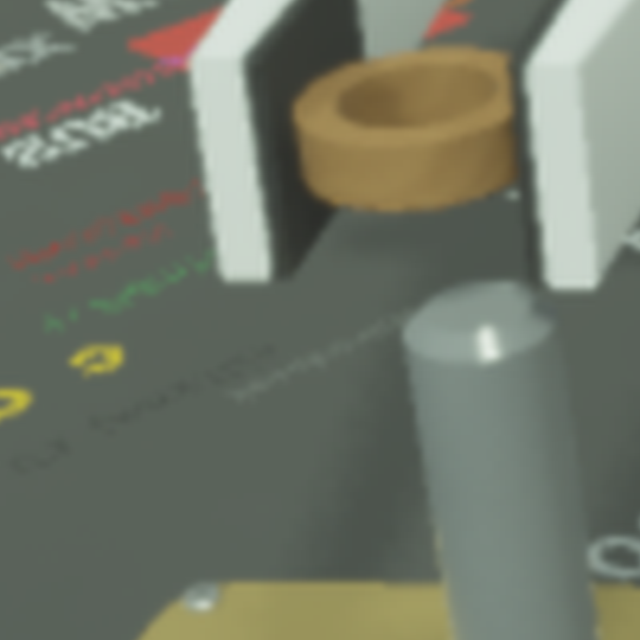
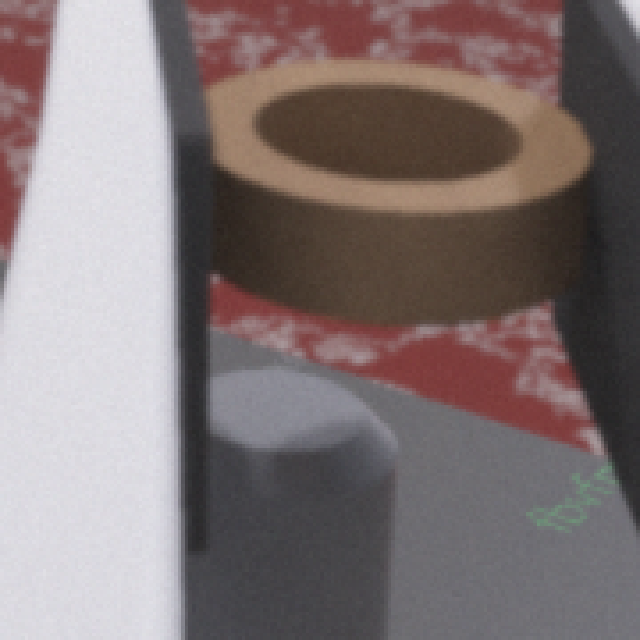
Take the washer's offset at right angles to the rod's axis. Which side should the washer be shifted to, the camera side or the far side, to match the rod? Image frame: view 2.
The far side, 5 mm.
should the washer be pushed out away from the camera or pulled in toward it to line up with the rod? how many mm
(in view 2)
pushed out away from the camera, 5 mm
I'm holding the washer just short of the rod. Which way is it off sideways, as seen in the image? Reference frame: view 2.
Right.
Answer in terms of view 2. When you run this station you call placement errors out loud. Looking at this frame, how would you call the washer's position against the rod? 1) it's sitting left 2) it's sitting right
2
